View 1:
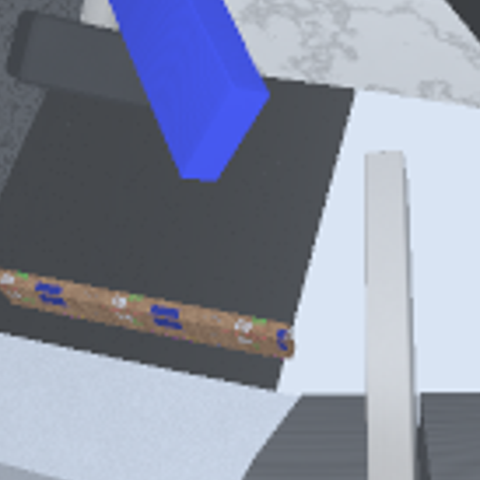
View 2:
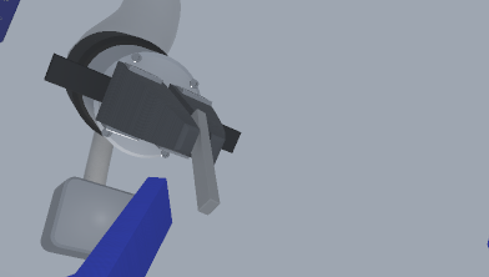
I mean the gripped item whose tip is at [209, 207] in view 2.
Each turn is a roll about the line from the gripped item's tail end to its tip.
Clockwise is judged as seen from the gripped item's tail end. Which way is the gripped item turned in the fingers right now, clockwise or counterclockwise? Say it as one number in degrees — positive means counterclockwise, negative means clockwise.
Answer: +8
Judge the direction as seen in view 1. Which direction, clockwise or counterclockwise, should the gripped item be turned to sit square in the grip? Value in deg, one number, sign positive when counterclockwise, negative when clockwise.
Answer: -8
